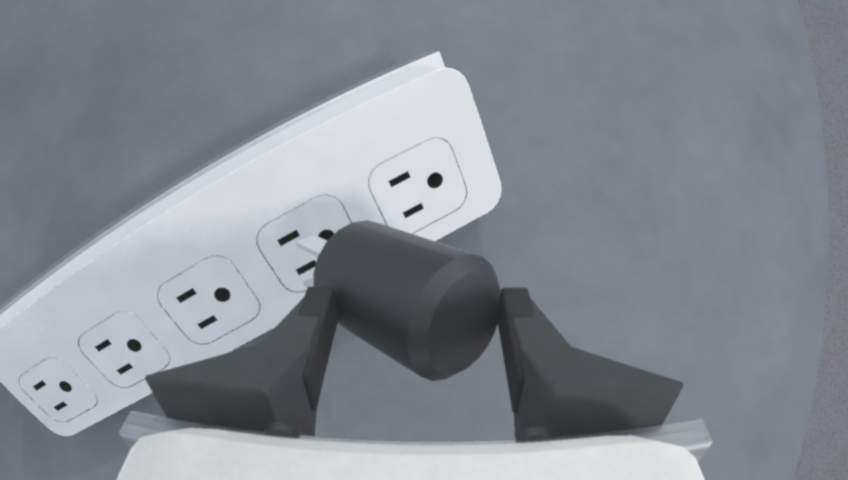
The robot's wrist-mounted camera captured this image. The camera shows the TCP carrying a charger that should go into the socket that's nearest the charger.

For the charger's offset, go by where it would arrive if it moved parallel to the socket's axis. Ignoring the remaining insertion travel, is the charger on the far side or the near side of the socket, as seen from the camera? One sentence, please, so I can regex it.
It is on the near side.
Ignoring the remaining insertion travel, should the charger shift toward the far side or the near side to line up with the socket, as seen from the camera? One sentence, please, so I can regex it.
It should shift toward the far side.
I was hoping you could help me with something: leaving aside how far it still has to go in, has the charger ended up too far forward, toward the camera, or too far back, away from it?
forward
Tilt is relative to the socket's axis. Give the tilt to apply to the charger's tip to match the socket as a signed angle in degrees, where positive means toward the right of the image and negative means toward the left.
+23.7°
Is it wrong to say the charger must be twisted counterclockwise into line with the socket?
No
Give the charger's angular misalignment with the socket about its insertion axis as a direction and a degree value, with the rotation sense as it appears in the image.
clockwise 20.4 deg
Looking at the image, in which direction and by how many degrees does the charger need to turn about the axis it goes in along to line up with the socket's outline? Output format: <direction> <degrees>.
counterclockwise 20.4
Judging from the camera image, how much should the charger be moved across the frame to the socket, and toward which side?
3 mm toward the left
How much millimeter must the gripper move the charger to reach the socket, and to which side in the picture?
3 mm to the left
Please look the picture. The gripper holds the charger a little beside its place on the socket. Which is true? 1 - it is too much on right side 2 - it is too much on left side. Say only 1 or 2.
1
